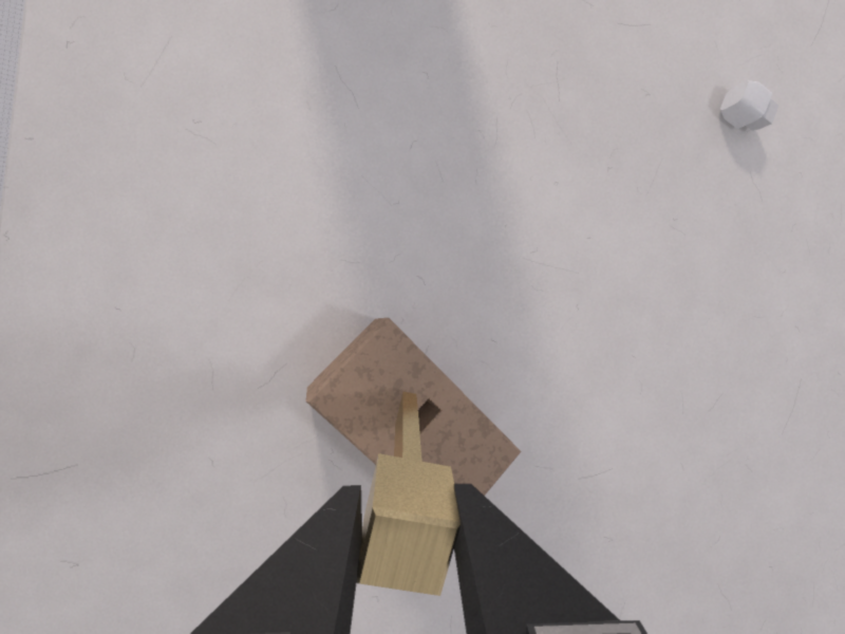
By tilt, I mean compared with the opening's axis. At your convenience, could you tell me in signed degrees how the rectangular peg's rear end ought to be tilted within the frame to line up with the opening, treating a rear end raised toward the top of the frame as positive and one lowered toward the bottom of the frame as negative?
+13°
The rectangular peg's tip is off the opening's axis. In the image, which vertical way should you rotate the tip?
Down
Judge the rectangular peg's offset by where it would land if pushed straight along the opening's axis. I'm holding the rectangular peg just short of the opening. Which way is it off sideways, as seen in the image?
Left.
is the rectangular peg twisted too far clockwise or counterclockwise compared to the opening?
counterclockwise
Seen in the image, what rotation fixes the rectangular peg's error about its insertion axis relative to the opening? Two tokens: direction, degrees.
clockwise 34
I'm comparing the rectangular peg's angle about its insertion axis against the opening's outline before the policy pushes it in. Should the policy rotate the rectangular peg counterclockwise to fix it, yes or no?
No.
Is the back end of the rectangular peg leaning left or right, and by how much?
Left, 12°
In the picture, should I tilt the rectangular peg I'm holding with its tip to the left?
Yes
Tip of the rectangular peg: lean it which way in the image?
Left
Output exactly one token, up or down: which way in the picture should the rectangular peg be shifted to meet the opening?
down
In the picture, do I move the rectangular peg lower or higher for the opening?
Move it lower in the picture.
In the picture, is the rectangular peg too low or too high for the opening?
It's too high in the picture.
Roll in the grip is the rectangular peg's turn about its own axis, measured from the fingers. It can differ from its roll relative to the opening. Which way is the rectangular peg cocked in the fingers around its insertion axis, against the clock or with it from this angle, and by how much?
With the clock, 12°
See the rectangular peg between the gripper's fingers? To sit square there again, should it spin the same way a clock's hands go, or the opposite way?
It should spin the opposite way to a clock's hands, by 12°.
